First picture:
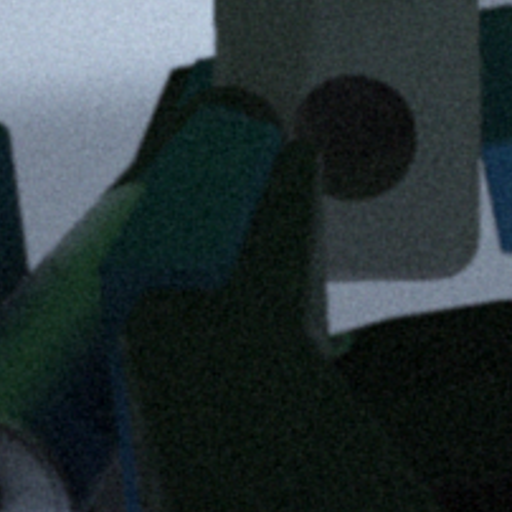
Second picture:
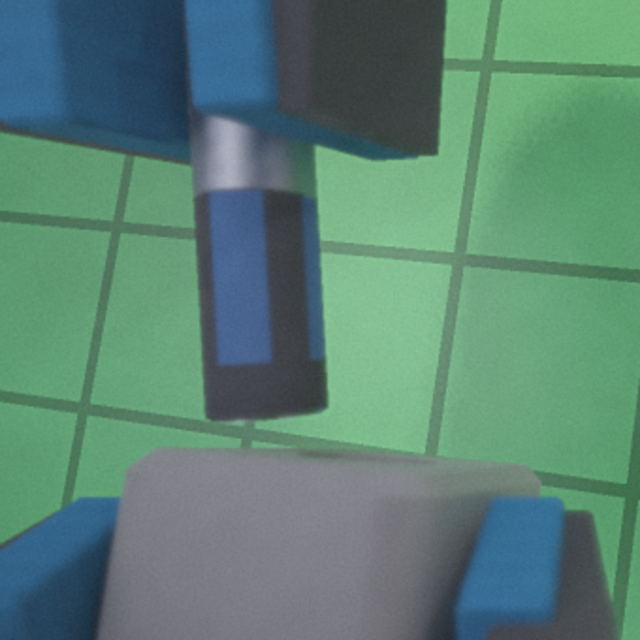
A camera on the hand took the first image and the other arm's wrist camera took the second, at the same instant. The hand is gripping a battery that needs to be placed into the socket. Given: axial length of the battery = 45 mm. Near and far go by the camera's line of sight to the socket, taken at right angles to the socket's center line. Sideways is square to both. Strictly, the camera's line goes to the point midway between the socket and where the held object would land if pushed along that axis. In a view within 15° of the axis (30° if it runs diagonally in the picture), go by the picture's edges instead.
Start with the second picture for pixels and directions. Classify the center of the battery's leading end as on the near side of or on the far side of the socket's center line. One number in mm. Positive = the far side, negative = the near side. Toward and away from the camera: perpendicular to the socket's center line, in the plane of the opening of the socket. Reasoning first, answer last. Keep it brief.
The second picture: tip at (269, 415), socket at (368, 458)
The first picture: tip at (231, 138), socket at (353, 138)
Let g be the gap along the axis, d the offset away from the second picture's camera, and s the offset to the right in the second picture
s ≈ -8.9 mm
In the second picture it looks 3.3 mm out along the axis: 1.0 g + 0.04 d = 3.3
In the first picture it looks -10.8 mm across the axis (right is positive): -0.73 d + 0.68 s = -10.8
Solving: g = 3.0 mm, d = 6.5 mm
Final answer: 6.5

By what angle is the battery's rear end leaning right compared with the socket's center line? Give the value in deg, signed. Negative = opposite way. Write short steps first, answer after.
Tip at (269, 415)
20 mm back along its center line: (257, 202)
If it were straight, that would be at (298, 210)
The difference has a component of 39.6 px left
At about 11.54 px/mm, that's 39.6 / 11.54 = 3.4 mm
Its rear end leans asin(3.4 / 20) = 10° that way, so its tip points right
Final answer: -10

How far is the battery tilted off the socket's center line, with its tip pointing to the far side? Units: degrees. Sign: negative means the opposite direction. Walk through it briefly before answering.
If it were straight, the battery would be seen about 90° from end-on
It's seen about 86° from end-on
Its rear end leans 90 - 86 = 4° to the near side, so its tip points to the far side
Final answer: 4
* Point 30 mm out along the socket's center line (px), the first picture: (322, 249)
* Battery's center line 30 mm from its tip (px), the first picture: (90, 333)
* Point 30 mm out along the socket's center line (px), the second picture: (407, 138)
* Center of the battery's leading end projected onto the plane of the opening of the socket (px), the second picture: (264, 448)
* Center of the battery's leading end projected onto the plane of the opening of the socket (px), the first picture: (237, 130)

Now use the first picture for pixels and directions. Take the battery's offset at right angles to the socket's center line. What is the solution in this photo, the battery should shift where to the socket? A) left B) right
B

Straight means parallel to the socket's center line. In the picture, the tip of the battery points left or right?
right

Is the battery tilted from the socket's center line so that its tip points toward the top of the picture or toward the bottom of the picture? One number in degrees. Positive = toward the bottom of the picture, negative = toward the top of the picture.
-9

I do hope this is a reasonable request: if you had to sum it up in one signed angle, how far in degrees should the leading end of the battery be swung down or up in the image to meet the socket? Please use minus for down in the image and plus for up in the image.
-9°
